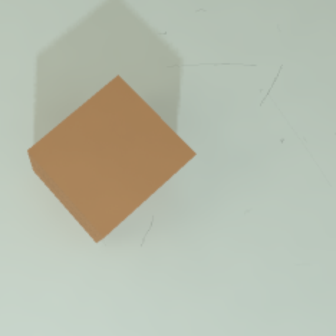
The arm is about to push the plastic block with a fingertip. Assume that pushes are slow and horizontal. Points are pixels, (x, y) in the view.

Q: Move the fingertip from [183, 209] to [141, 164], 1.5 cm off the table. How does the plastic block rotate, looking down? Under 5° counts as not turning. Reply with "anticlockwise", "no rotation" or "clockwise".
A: anticlockwise
